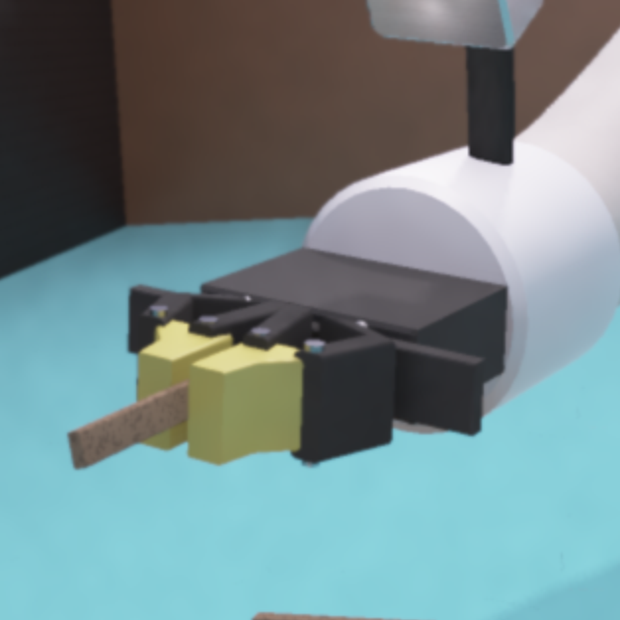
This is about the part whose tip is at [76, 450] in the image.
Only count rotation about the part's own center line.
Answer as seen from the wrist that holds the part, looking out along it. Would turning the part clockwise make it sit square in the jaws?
no

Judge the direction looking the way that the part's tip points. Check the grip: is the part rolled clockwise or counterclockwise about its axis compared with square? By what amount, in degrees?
15° clockwise

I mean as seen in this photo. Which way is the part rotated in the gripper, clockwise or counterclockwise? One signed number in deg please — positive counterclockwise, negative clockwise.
15

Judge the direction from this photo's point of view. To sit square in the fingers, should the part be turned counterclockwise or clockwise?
clockwise
